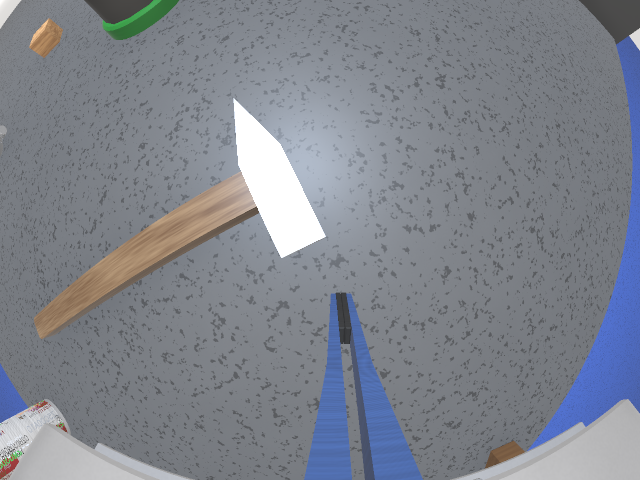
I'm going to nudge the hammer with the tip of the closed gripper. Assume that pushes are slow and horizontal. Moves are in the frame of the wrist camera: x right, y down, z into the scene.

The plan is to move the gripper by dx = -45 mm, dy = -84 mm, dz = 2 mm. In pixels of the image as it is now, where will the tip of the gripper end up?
[252, 134]

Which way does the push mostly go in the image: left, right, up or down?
up

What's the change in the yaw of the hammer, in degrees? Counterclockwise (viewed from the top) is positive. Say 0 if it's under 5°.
32
